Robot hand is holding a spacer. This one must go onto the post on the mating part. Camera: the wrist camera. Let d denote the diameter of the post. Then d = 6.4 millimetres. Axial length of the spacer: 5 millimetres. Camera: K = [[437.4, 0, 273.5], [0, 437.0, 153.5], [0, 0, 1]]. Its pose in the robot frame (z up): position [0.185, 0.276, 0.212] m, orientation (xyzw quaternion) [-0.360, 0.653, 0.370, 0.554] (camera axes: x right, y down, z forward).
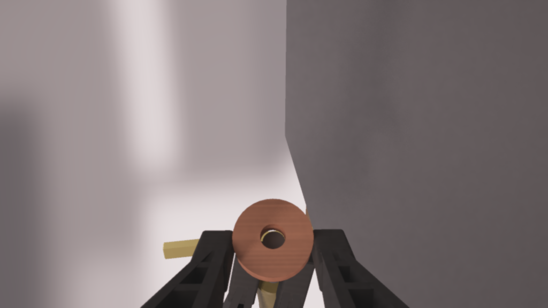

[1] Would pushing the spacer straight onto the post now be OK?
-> Yes. It's lined up and straight, so push it straight on.

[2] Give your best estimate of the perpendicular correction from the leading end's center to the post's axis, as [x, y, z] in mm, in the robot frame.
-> [0.0, 0.0, -0.2]

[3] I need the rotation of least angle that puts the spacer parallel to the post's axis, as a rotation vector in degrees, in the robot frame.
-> [0, 0, 0]
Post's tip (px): (273,242)
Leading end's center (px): (273,242)
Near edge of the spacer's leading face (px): (273,282)
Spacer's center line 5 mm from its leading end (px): (272,236)
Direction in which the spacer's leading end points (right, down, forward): [0.01, 0.46, 0.89]
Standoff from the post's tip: 0.2 mm
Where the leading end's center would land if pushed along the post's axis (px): (273,242)
